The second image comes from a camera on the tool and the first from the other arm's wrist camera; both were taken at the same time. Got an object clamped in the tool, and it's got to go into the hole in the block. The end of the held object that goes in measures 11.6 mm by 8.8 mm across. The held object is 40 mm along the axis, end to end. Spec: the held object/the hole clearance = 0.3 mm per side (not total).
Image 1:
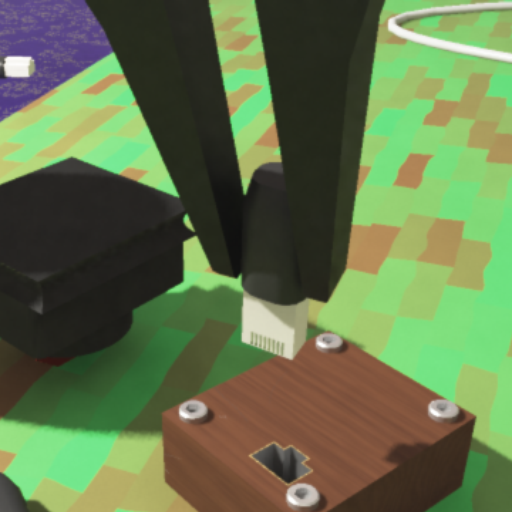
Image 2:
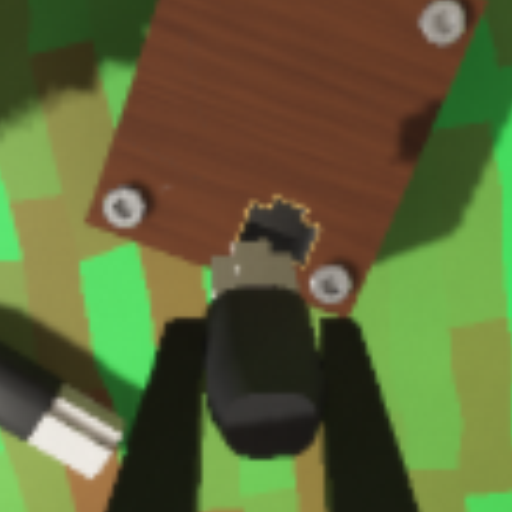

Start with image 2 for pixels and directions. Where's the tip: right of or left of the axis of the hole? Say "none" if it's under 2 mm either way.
Left

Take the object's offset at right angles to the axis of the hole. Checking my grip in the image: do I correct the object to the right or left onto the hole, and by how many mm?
Right, 4.3 mm

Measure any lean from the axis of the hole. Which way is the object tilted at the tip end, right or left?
Left

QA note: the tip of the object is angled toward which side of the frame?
Left

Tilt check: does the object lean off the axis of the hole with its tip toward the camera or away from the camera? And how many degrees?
Toward, 6.6°

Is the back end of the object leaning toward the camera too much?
No

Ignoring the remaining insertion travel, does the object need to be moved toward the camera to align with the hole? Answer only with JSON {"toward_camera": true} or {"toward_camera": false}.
{"toward_camera": false}

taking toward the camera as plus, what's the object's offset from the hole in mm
+2.8 mm

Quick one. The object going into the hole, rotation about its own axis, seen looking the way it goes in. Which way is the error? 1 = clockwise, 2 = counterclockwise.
2
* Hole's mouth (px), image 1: (280, 463)
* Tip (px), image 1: (273, 342)
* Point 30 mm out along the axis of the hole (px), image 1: (286, 353)
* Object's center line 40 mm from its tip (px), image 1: (283, 176)
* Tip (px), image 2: (250, 275)
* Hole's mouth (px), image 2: (278, 234)
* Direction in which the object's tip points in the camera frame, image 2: [-0.06, -0.48, 0.87]
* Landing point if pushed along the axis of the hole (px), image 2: (252, 218)
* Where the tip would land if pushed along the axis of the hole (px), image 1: (268, 449)
